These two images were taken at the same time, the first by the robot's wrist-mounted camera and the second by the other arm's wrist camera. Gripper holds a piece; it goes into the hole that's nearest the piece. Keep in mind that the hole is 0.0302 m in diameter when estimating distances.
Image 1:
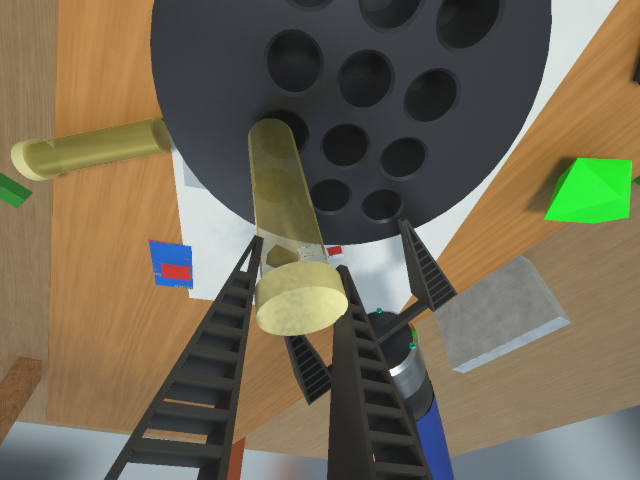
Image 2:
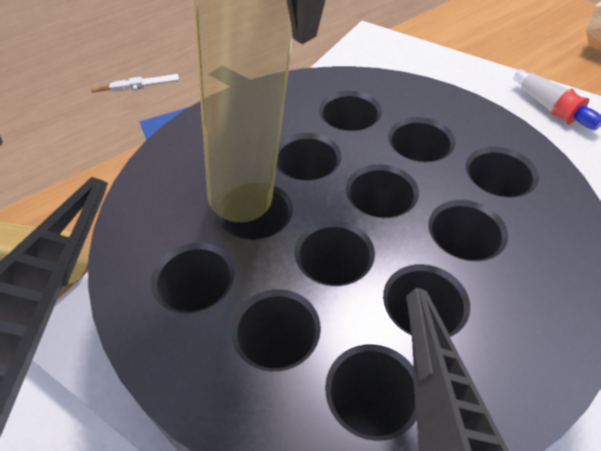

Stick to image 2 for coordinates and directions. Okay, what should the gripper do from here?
Tilt the piece's back end 7° left and 9° to the far side, pivoting on its tip. Shift the piece 6 mm right and 4 mm to the near side. Then guide it straight in.
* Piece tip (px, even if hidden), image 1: [270, 139]
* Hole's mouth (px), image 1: [283, 135]
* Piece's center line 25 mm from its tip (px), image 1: [274, 161]
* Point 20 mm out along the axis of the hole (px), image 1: [280, 150]
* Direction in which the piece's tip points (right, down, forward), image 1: [-0.20, -0.73, 0.66]
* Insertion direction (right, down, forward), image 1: [-0.02, -0.70, 0.72]
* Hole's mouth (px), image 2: [255, 210]
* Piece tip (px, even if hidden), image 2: [240, 195]
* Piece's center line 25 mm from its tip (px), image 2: [241, 161]
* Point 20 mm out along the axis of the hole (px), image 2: [251, 179]
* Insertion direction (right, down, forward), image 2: [0.02, 0.62, 0.78]
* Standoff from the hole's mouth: 6 mm
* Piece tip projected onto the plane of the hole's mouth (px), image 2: [241, 205]
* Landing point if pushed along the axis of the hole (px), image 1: [271, 134]
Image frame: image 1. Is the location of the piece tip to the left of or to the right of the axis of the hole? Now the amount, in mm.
7 mm left
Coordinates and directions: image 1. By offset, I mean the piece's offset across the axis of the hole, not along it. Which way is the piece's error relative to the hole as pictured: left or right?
Left
